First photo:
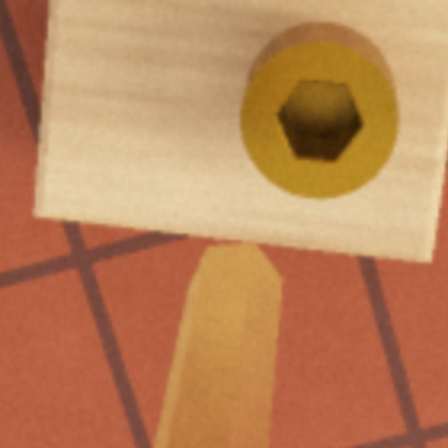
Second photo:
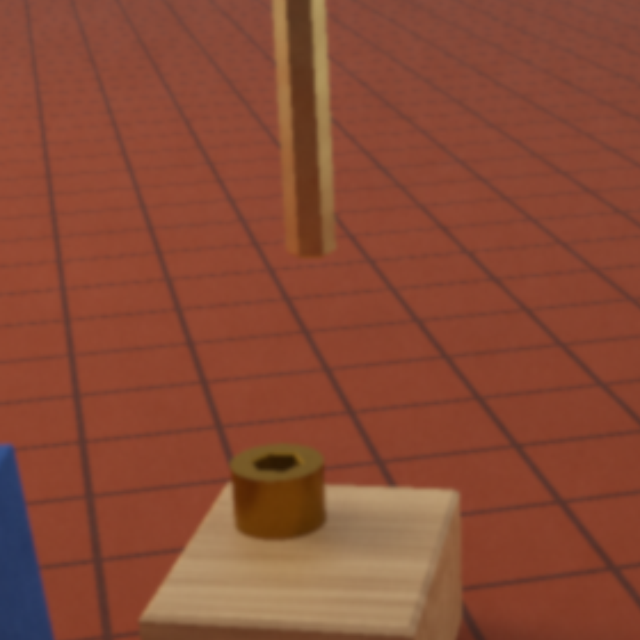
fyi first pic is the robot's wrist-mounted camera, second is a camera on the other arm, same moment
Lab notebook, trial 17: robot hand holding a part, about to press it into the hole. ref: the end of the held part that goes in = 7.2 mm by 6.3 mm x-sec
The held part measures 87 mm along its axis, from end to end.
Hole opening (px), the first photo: (319,121)
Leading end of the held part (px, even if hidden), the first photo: (235,282)
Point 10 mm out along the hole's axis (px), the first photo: (318,147)
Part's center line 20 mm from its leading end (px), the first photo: (223,365)
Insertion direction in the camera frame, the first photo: [0.02, -0.38, 0.93]
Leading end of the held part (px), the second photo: (311,253)
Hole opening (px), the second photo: (277,461)
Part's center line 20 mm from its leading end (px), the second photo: (304,117)
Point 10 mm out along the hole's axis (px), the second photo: (273,399)
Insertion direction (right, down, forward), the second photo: [0.03, 0.94, 0.34]
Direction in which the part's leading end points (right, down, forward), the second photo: [0.03, 0.94, 0.34]
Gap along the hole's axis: 30.8 mm
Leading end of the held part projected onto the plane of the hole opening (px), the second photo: (320,447)
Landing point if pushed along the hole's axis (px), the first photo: (251,183)

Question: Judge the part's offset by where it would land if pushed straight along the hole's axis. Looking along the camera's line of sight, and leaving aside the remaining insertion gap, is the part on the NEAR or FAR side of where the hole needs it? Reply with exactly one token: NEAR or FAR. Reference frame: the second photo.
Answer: FAR

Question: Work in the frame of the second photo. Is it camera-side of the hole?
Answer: No.

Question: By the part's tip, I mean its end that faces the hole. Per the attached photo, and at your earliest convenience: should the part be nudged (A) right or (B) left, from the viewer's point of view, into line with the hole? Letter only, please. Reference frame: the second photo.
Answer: B

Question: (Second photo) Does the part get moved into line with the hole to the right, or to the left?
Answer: left

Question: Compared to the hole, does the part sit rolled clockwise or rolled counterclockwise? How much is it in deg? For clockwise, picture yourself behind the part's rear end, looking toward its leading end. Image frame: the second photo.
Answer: 12.4° counterclockwise

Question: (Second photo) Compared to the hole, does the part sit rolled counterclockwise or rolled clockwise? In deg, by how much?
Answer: 12.4° counterclockwise
